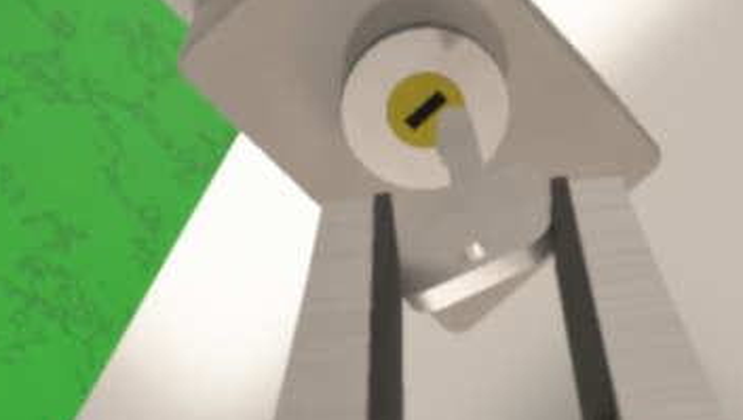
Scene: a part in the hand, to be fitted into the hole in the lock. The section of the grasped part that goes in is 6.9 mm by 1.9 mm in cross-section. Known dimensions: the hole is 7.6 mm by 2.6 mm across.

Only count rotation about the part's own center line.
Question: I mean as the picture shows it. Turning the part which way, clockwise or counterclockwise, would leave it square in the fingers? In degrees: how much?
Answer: Clockwise, 20 deg
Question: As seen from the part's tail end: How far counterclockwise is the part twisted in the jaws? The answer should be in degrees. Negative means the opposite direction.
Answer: 20
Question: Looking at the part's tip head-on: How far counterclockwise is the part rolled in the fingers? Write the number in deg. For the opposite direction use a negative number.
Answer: -20
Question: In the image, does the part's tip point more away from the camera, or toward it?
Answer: Away
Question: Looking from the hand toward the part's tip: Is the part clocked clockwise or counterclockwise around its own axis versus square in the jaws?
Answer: Counterclockwise
